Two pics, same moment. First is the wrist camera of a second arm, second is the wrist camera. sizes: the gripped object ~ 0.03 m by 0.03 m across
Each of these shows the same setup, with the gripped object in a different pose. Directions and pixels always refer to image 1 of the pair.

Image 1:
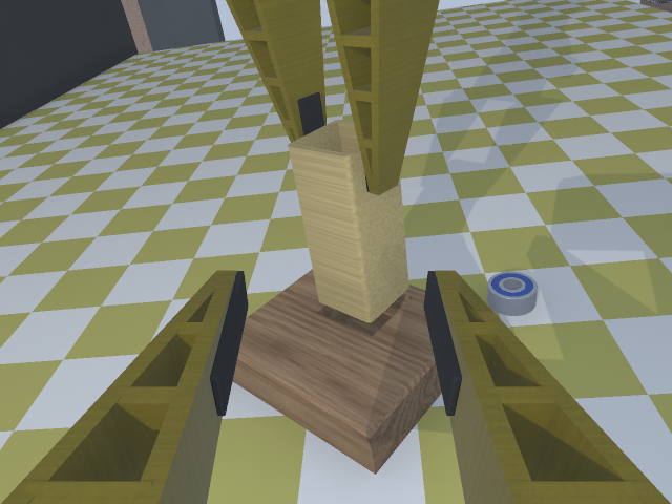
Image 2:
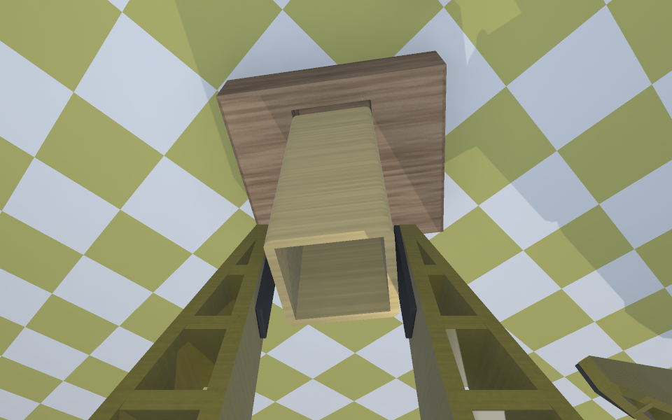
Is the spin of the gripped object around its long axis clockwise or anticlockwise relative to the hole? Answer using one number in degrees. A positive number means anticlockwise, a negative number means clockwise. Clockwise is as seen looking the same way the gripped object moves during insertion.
0
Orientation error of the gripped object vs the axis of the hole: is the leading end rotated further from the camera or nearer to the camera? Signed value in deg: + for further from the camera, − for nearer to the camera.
0
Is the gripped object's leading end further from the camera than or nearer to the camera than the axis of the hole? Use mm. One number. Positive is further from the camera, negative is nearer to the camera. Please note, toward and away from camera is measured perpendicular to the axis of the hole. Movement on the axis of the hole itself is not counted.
0.3
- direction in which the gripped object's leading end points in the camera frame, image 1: [0.14, 0.84, 0.53]

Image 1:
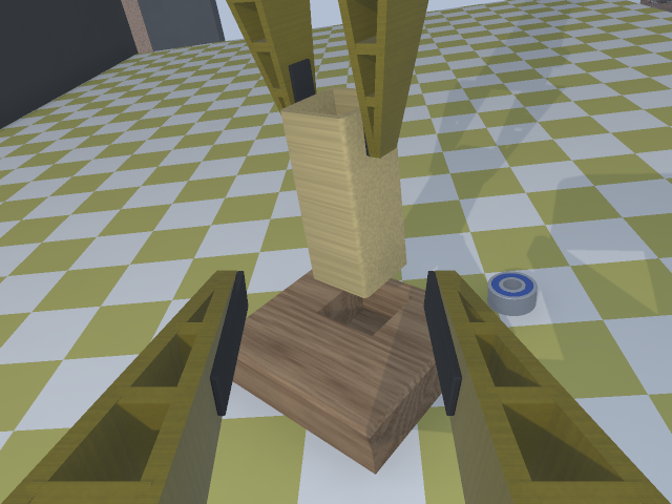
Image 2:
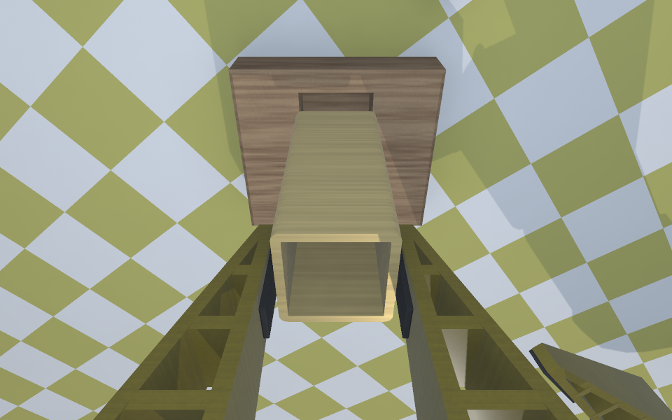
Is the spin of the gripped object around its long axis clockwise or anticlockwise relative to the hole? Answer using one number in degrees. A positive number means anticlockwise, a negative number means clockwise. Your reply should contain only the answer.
0
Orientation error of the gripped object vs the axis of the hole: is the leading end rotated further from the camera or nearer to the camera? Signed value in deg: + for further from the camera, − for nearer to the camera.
0
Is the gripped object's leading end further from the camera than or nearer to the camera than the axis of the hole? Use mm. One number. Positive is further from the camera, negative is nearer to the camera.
0.0
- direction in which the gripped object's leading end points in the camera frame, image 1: [0.14, 0.84, 0.52]

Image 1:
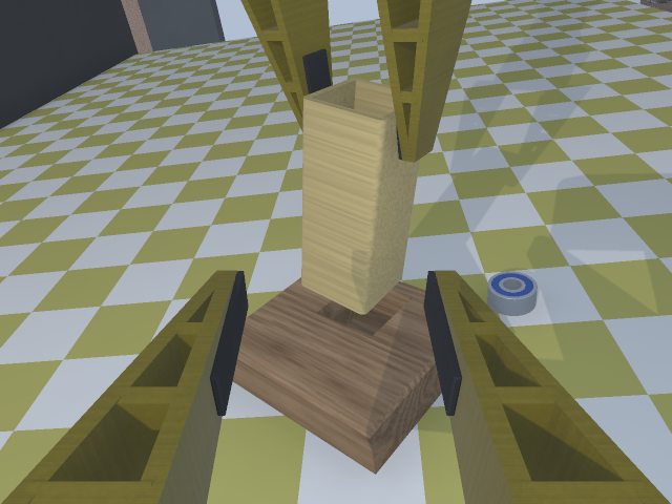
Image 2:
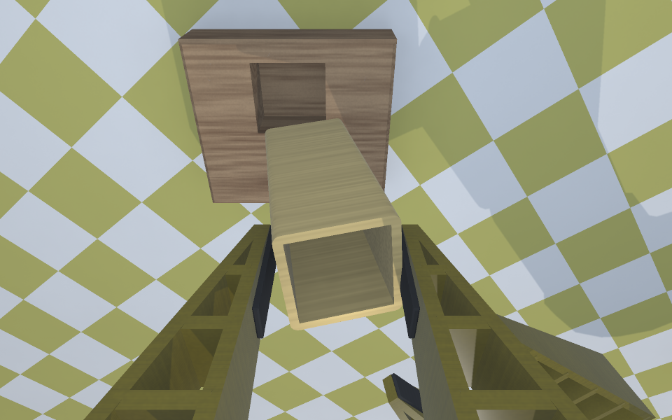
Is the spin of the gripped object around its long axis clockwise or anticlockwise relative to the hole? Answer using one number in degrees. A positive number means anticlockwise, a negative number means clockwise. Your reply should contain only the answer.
5
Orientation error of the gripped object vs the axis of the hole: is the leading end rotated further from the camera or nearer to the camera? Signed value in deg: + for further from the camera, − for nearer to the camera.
3
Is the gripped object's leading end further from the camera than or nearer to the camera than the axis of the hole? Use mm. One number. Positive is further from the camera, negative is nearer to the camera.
-17.0
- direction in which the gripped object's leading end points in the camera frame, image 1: [-0.05, 0.82, 0.57]

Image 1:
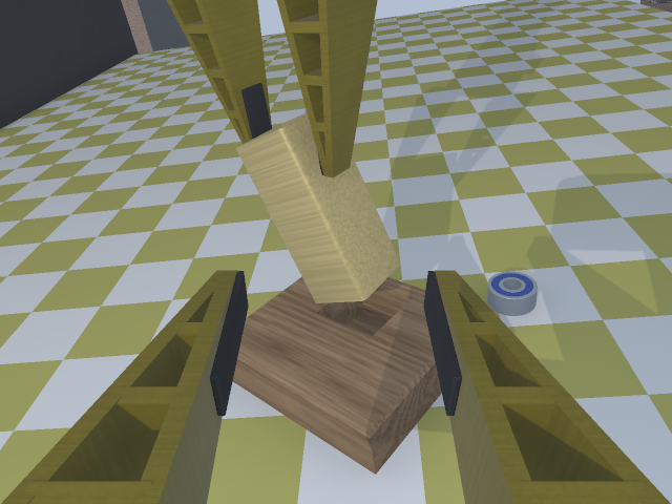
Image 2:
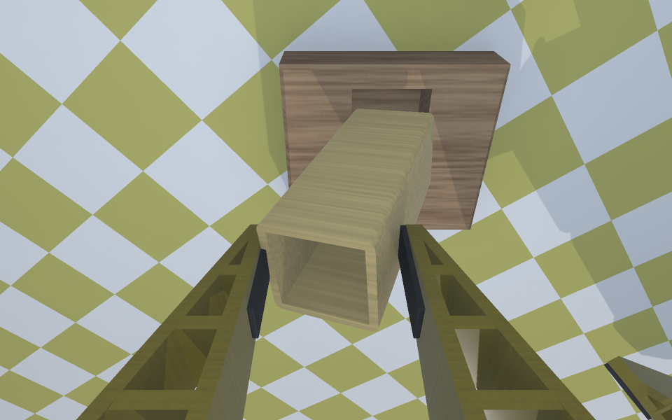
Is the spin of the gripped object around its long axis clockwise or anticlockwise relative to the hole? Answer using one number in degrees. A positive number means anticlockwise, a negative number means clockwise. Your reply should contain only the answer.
5
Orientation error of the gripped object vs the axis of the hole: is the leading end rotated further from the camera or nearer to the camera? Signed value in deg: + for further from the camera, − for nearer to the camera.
-13
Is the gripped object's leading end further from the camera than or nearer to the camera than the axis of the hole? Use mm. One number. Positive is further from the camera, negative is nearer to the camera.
-2.1
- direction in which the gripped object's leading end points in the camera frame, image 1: [0.42, 0.86, 0.29]
